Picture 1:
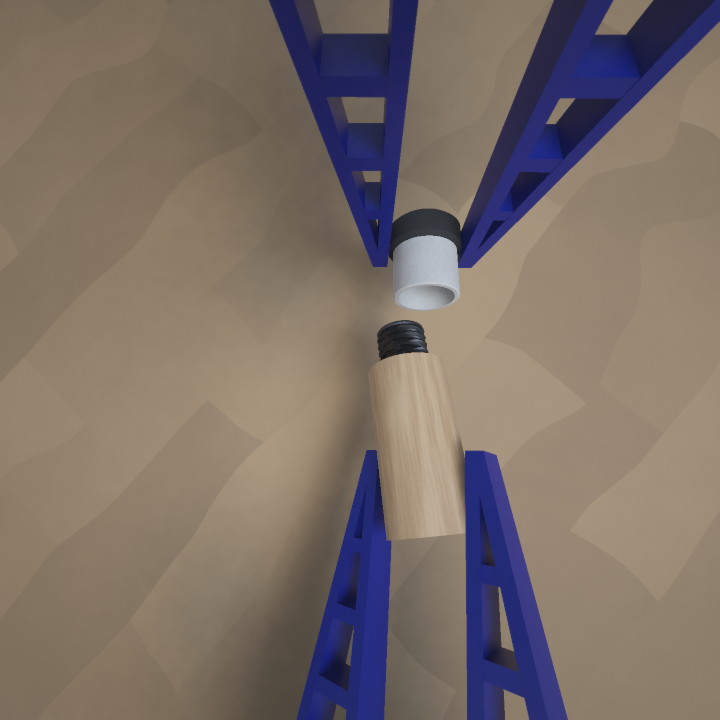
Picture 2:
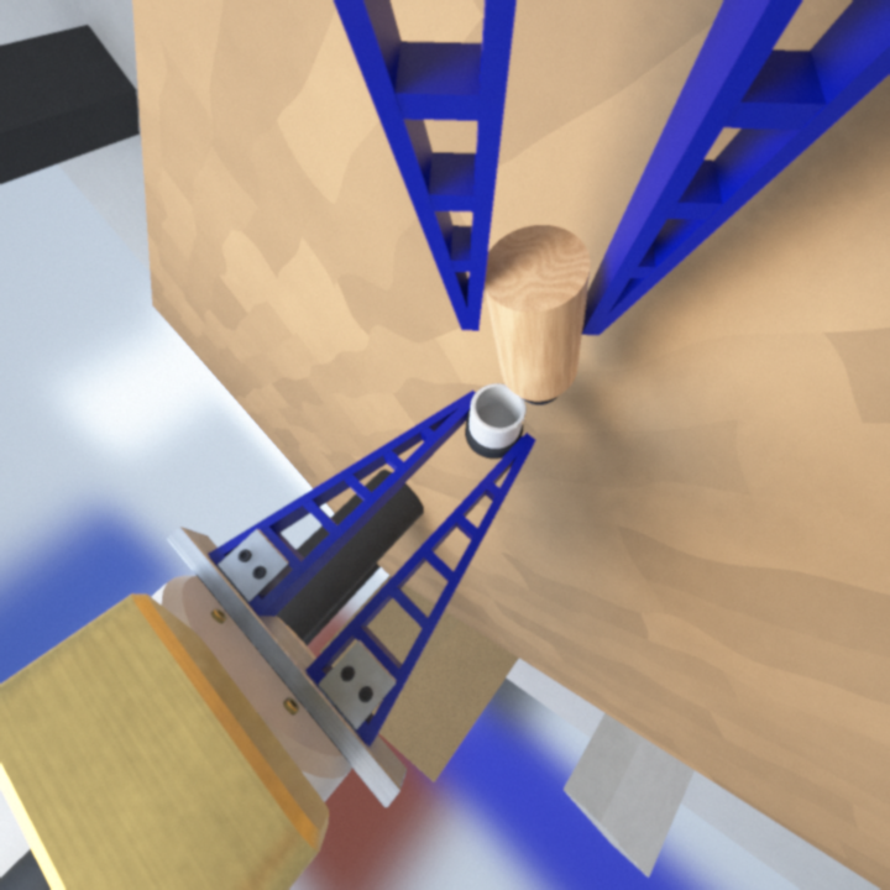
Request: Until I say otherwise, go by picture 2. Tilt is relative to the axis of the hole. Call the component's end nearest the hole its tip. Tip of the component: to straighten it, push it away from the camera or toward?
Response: Toward
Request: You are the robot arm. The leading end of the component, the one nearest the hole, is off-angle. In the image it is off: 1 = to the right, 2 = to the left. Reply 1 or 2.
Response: 1
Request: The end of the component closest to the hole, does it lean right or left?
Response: It leans right.
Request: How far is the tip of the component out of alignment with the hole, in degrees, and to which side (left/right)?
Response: 10 degrees, right
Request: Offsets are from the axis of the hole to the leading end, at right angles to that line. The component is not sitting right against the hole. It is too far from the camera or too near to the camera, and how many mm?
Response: Too far from the camera, by 9 mm.
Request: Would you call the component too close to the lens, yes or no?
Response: No
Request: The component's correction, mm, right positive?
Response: -11 mm
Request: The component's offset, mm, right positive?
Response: 11 mm
